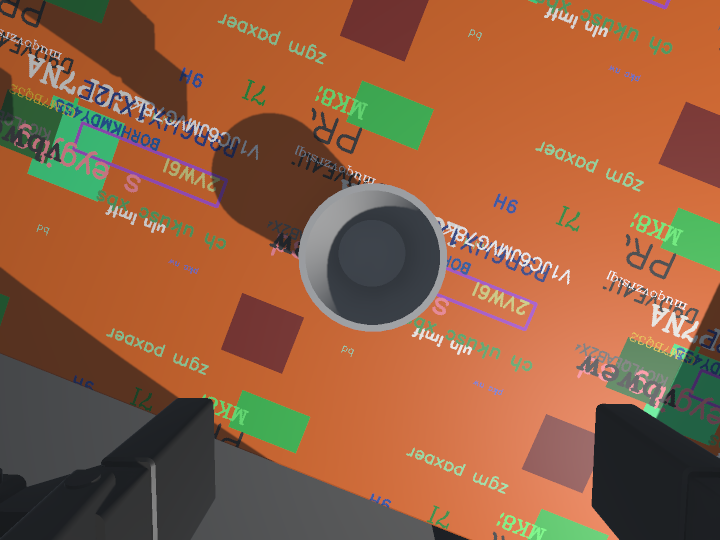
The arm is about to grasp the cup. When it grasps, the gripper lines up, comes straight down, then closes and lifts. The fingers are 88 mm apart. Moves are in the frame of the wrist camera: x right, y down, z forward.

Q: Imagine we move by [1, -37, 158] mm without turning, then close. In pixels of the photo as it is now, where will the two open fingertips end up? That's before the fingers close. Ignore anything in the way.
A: [305, 279] and [451, 280]

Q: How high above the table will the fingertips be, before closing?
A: 38 mm

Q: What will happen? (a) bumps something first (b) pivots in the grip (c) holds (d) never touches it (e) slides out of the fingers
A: c

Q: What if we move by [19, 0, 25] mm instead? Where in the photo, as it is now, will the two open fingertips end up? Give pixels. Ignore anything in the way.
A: [307, 414] and [609, 418]

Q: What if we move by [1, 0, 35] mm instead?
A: [255, 403] and [534, 407]

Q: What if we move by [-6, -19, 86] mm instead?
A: [267, 322] and [469, 324]

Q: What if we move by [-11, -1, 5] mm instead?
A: [178, 437] and [536, 443]
